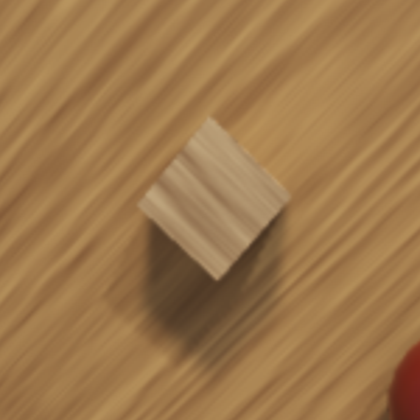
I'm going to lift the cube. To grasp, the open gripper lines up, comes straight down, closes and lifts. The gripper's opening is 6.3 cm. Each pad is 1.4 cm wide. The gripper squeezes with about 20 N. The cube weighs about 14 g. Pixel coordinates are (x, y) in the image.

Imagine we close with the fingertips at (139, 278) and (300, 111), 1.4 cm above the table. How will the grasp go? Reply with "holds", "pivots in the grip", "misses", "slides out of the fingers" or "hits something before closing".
holds
